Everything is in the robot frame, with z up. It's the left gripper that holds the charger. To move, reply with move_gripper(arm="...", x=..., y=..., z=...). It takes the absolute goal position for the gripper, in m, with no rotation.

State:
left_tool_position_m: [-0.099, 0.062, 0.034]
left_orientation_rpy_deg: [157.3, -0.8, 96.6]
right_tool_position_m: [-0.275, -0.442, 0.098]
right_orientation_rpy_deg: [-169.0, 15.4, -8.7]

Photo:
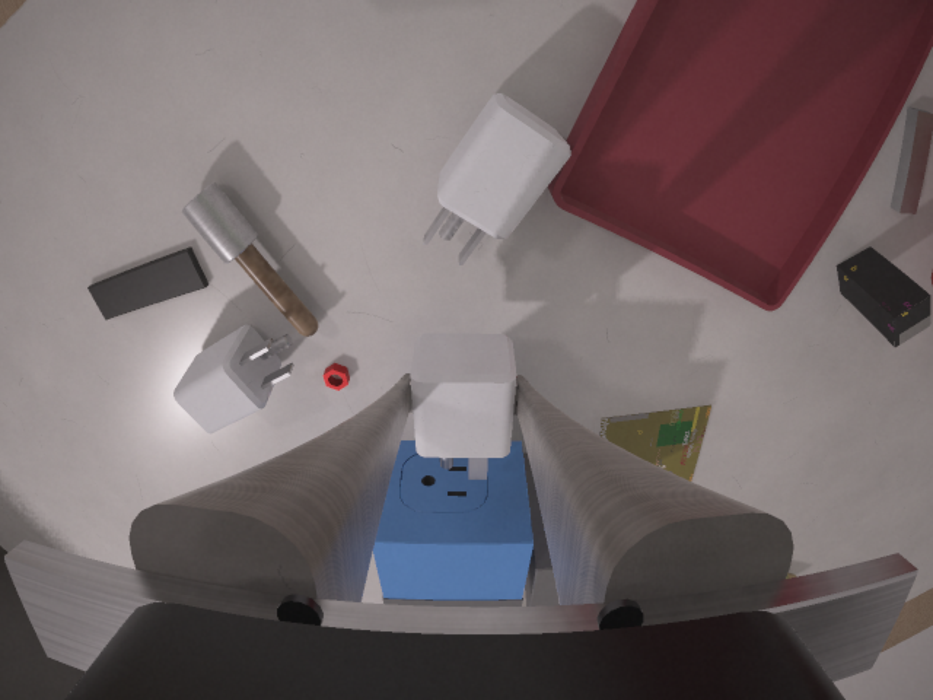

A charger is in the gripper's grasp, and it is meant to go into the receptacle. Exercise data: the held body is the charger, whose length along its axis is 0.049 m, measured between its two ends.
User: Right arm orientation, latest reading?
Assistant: [-169.0, 15.4, -8.7]
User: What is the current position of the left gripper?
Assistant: [-0.099, 0.062, 0.034]
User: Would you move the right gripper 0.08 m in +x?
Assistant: move_gripper(arm="right", x=-0.195, y=-0.442, z=0.098)
